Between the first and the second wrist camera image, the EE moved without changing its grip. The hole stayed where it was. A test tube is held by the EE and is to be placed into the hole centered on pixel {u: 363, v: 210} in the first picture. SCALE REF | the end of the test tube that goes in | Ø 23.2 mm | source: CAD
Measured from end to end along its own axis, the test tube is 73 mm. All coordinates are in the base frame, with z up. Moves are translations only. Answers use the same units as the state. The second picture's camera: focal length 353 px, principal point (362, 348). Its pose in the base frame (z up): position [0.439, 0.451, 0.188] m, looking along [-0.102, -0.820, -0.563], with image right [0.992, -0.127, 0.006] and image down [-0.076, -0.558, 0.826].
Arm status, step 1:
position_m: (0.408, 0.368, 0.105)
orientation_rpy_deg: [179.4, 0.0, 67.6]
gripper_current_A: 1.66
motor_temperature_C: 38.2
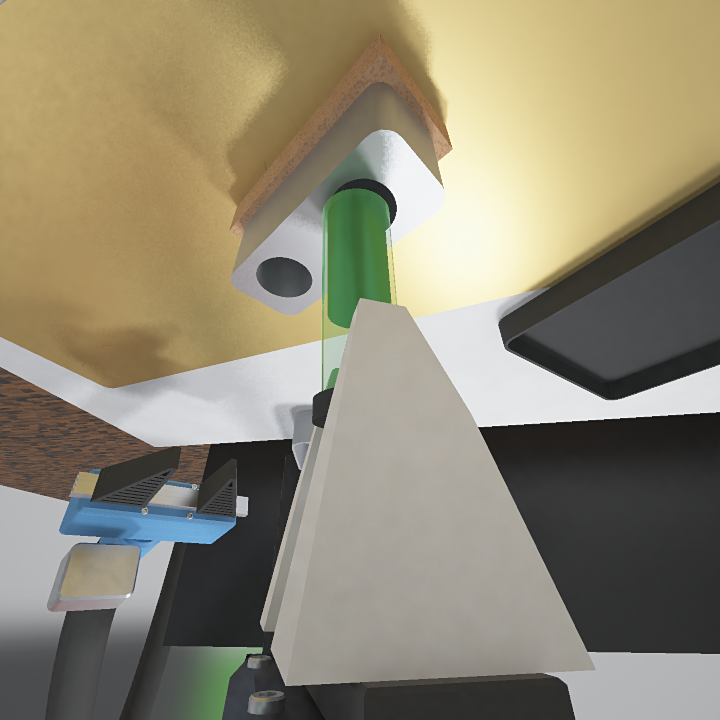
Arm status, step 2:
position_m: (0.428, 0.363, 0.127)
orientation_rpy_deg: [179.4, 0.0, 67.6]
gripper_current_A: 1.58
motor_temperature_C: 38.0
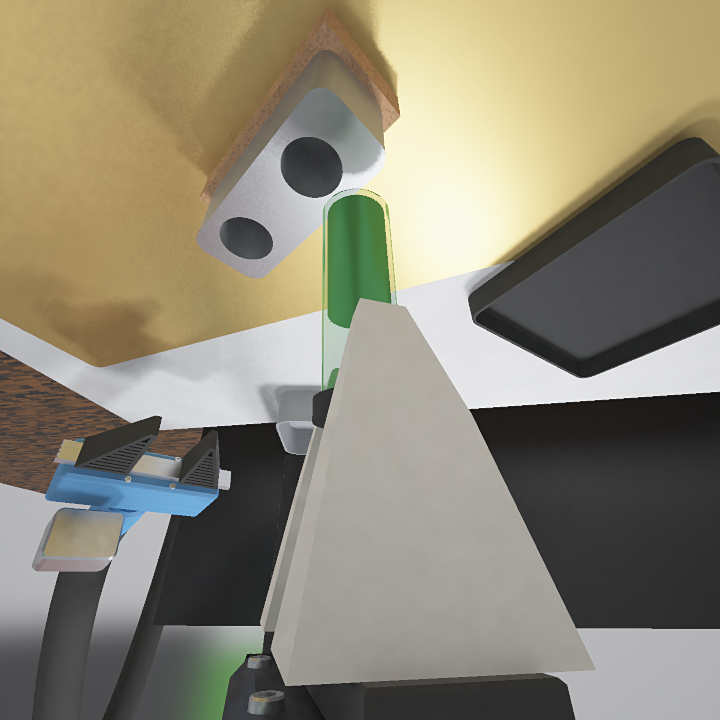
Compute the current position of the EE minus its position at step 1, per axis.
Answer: (0.020, -0.005, 0.022)

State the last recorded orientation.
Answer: [179.4, 0.0, 67.6]

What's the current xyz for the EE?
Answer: (0.428, 0.363, 0.127)
